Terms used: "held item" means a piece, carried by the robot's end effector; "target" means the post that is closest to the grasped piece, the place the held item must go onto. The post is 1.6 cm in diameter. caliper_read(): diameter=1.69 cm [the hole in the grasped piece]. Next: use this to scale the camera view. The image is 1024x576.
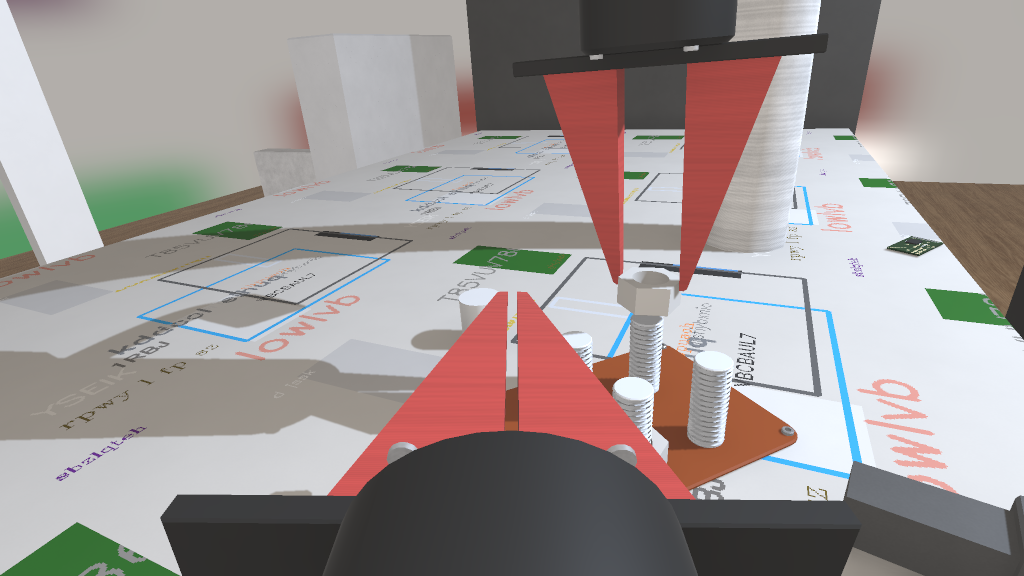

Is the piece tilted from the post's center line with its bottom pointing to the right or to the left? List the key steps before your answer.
Bottom at [648, 303]
10 mm back along its center line: [649, 284]
If it were straight, that would be at [649, 284]
The difference has a component of 0.9 px to the right
At about 2.2 px/mm, that's 0.9 / 2.2 = 0.4 mm
Its upper end leans asin(0.4 / 10) = 2° that way, so its bottom points to the left
Answer: left
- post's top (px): [647, 317]
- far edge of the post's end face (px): [647, 311]
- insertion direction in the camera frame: [0.06, 0.91, 0.40]
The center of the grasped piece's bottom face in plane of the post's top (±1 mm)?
no
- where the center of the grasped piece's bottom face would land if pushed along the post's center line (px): [647, 317]
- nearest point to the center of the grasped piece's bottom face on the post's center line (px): [647, 303]
